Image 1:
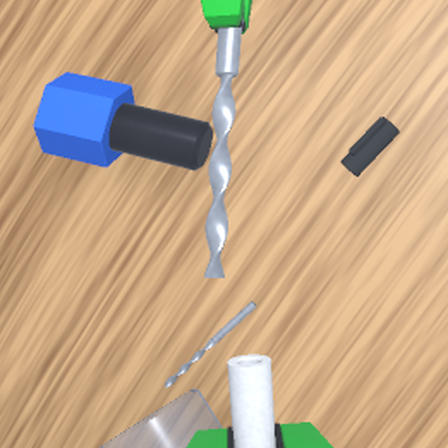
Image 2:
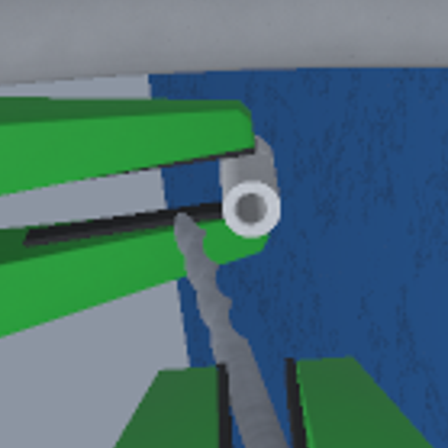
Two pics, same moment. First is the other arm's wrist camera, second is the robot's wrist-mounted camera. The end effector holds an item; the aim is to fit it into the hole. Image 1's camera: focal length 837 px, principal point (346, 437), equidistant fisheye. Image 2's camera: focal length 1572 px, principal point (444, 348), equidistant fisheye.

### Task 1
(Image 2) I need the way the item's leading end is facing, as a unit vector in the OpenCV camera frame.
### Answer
[-0.28, -0.46, 0.84]

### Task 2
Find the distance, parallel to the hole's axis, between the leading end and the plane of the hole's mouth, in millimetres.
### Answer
16.4 mm

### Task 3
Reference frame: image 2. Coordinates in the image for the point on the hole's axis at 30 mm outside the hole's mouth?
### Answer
(260, 292)

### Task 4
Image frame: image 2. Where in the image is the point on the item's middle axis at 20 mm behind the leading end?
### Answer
(212, 297)

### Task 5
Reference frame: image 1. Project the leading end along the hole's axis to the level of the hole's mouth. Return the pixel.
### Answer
(221, 375)

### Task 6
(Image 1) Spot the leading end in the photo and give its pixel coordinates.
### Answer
(214, 277)

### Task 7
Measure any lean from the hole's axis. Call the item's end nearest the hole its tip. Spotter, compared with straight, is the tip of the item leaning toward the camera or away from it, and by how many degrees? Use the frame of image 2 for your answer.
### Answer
Toward the camera, 5°

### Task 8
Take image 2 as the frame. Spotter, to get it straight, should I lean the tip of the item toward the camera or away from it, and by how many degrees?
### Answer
Away from the camera, 5°

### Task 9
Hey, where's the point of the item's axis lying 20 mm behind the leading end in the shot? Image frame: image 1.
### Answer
(221, 152)

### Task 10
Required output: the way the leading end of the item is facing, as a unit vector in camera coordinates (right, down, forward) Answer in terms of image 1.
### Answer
[-0.06, 0.97, 0.24]

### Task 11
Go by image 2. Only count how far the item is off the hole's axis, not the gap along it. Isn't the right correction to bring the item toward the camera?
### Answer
No

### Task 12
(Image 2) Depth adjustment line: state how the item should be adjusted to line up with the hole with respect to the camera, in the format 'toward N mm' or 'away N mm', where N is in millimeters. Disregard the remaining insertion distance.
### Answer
away 3.8 mm

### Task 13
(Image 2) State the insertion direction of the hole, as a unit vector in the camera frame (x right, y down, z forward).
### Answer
[-0.15, -0.39, 0.91]

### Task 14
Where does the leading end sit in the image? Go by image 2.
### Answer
(186, 224)

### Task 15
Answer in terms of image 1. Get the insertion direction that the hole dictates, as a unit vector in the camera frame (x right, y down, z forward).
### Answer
[0.03, 0.93, 0.37]

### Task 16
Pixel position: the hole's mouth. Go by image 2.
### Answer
(251, 209)

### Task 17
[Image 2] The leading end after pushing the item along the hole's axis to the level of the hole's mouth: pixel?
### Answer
(187, 183)

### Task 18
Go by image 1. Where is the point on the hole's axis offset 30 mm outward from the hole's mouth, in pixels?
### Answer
(239, 186)

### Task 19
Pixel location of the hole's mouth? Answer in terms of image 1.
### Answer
(249, 360)

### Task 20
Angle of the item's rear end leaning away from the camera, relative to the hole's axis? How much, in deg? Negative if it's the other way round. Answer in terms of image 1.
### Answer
7

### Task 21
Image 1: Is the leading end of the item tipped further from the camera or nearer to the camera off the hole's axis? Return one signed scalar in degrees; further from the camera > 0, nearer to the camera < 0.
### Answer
-7
